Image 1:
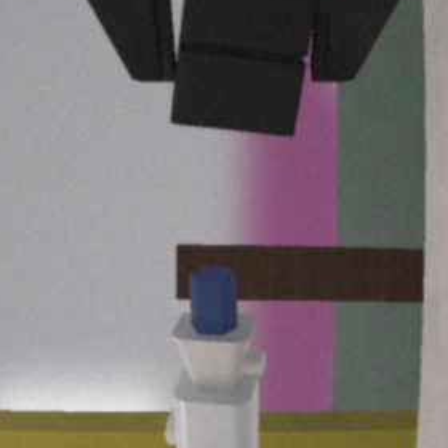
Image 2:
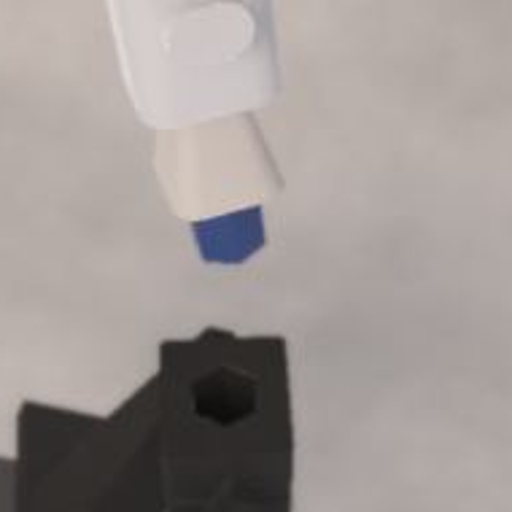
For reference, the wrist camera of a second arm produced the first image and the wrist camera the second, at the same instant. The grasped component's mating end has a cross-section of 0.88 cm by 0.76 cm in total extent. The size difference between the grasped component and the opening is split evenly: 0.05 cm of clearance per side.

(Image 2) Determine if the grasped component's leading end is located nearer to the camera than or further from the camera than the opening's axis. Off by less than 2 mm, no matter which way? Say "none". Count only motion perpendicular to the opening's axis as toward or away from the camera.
none
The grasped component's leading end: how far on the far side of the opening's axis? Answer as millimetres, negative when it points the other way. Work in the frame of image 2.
+0.8
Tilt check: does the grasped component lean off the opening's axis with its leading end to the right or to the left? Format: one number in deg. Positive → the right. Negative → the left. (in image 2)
+6
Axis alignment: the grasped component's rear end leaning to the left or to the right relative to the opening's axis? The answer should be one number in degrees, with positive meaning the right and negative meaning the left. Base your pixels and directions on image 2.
-6
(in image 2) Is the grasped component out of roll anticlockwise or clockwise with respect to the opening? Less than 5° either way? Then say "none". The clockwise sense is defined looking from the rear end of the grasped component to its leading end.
Anticlockwise
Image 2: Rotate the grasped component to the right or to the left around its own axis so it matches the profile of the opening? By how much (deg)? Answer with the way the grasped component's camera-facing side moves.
14° left
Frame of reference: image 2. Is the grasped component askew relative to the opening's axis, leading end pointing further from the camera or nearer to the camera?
Nearer
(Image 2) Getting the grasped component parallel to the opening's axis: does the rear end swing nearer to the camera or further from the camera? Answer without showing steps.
Nearer
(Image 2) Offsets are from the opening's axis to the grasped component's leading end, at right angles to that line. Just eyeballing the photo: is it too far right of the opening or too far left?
It's too far right.
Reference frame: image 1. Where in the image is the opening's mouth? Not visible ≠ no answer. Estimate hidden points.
(230, 115)
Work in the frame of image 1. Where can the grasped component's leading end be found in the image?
(212, 274)
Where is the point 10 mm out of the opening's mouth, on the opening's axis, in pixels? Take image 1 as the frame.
(222, 172)
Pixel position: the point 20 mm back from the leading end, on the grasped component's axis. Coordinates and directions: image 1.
(216, 371)
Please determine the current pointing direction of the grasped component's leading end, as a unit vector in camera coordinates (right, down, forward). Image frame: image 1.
[-0.01, -0.89, -0.45]
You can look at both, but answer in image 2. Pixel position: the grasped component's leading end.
(229, 242)
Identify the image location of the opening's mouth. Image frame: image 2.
(224, 394)
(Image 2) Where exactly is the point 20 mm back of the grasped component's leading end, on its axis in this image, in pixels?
(205, 100)
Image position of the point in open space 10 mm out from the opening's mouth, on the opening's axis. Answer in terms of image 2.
(222, 350)
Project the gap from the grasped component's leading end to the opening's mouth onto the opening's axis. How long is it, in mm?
30.1 mm
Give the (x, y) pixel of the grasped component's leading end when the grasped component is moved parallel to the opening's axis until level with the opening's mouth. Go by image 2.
(234, 389)
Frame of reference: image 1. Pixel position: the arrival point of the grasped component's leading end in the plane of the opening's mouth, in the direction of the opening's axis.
(234, 113)
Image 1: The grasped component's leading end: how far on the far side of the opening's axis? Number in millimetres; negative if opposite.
+1.5
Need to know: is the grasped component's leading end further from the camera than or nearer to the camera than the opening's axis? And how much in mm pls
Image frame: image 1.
1.5 mm further
